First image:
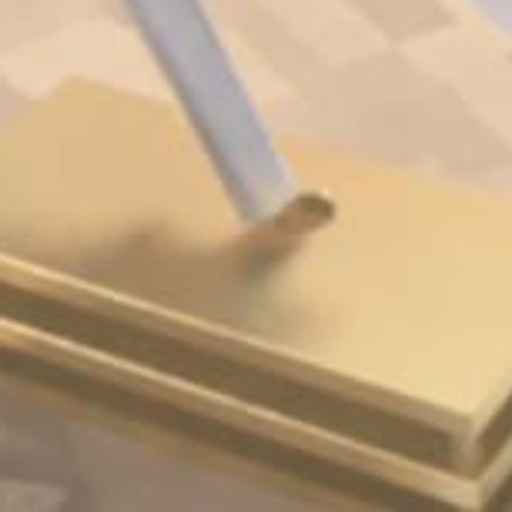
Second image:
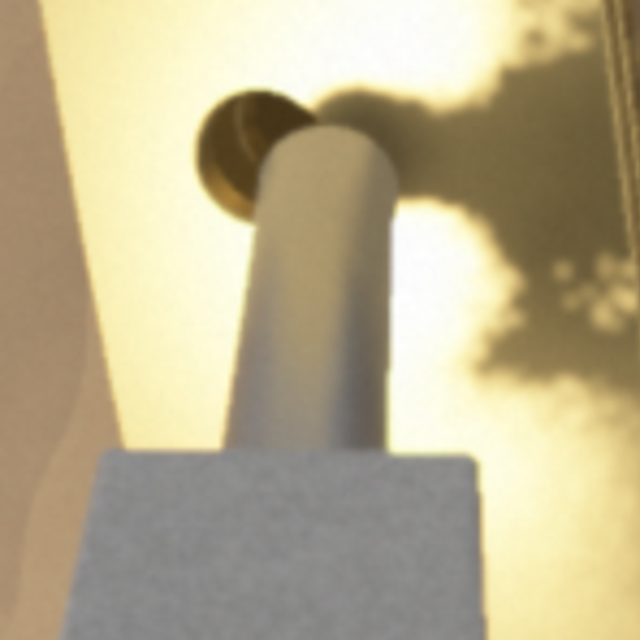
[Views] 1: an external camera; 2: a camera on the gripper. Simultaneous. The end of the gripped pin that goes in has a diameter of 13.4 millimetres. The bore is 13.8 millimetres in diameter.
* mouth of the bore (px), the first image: x=301, y=211
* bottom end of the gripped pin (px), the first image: x=269, y=208
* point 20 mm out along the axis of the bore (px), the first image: x=291, y=130
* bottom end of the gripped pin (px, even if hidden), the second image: x=329, y=176
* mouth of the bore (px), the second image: x=261, y=158
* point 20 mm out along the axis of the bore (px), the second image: x=208, y=210
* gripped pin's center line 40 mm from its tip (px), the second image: x=306, y=432
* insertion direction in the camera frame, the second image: [0.16, -0.22, 0.96]
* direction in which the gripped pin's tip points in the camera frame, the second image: [0.00, -0.48, 0.88]
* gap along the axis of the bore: 6 mm
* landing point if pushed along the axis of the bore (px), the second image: x=343, y=161
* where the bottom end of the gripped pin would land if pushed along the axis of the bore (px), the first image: x=272, y=234

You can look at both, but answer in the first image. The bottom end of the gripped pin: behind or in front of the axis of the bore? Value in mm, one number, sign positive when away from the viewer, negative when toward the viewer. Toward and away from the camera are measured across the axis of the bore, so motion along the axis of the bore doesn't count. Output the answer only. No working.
-6

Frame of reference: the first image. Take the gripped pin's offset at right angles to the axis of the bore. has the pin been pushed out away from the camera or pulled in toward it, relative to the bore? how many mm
pulled in toward the camera, 6 mm

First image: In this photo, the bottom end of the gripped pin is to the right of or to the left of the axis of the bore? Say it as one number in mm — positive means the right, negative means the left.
-6

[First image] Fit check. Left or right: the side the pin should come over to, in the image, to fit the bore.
Right

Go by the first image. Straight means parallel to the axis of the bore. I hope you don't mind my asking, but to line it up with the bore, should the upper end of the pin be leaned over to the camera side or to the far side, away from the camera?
Camera side

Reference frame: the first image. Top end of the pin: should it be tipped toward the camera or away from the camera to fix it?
toward

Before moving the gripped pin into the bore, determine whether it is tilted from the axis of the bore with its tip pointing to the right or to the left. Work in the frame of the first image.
right

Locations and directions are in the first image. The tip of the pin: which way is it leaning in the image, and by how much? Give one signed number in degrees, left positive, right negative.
-17°

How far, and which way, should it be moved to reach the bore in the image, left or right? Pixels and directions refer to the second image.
8 mm left

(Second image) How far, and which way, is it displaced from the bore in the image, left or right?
8 mm right
